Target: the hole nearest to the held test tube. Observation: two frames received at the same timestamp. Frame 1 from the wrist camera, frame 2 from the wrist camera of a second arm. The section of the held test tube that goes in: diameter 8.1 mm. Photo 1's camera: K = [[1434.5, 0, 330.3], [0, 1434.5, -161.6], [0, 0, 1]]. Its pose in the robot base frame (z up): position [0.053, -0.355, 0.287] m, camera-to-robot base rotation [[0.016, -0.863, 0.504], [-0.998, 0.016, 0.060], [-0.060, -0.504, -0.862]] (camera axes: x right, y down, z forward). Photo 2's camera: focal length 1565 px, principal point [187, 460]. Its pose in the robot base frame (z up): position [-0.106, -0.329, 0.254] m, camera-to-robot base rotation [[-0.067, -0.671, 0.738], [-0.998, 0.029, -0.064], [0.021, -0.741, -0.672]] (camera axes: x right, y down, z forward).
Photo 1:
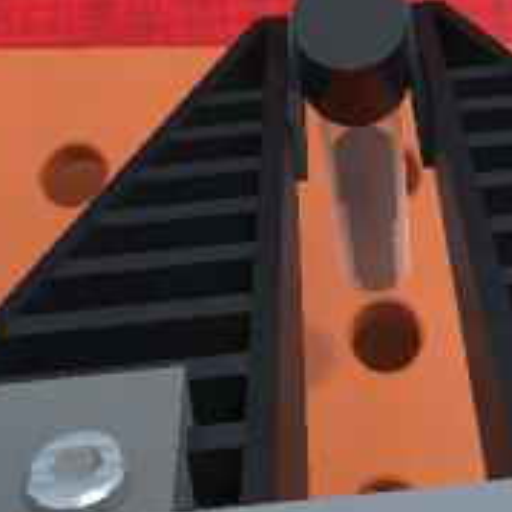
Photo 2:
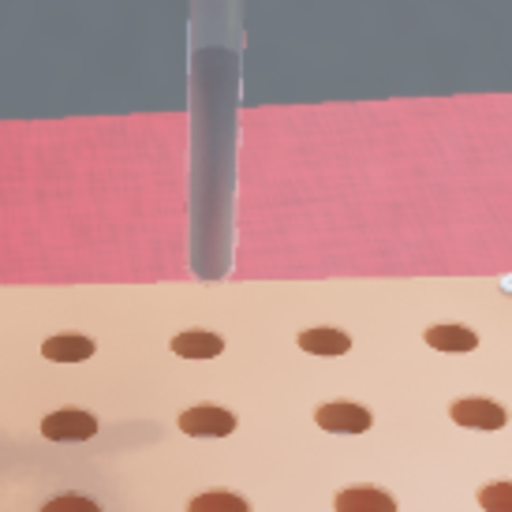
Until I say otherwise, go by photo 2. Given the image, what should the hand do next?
It's lined up and straight, so slide it straight in.
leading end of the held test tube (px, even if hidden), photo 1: [377, 274]
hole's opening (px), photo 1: [385, 335]
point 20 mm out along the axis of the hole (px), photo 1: [381, 290]
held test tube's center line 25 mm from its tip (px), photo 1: [369, 201]
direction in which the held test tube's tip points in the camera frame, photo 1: [0.06, 0.56, 0.82]
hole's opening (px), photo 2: [207, 419]
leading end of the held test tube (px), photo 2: [209, 282]
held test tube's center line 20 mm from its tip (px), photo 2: [212, 168]
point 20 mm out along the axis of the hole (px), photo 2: [209, 320]
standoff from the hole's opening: 27 mm
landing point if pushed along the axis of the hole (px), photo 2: [205, 420]
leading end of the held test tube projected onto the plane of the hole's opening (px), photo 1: [383, 336]
